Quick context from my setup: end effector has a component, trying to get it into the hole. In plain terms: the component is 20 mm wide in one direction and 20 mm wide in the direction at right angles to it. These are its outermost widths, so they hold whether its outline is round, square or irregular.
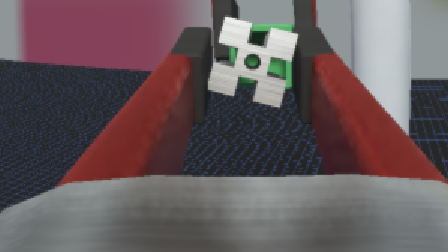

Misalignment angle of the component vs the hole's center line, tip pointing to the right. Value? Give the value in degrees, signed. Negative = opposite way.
-10.4

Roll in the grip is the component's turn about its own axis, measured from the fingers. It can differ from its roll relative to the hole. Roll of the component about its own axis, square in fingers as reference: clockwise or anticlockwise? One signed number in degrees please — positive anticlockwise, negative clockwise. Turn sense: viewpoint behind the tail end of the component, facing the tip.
-14.4

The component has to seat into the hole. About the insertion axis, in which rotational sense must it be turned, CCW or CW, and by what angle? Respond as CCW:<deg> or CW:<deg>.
CCW:14.4

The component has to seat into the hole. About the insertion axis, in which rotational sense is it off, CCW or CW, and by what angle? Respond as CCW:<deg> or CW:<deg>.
CW:14.4

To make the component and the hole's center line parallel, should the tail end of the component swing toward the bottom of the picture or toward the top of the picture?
Down

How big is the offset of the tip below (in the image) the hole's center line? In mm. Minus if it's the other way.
0

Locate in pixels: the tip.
(252, 60)

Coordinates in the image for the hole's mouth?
(260, 56)

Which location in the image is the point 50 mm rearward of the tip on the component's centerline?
(252, 61)

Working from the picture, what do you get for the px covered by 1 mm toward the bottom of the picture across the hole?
2.4

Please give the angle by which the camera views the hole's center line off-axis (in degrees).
10.7°

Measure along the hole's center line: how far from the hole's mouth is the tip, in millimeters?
Hard to tell when looking along the axis: roughly 10 to 33 mm. A look from the side would settle it.

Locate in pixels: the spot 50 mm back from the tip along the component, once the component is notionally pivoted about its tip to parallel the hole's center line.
(220, 75)

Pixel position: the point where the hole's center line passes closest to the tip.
(252, 61)

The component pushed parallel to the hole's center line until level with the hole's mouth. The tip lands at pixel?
(260, 56)
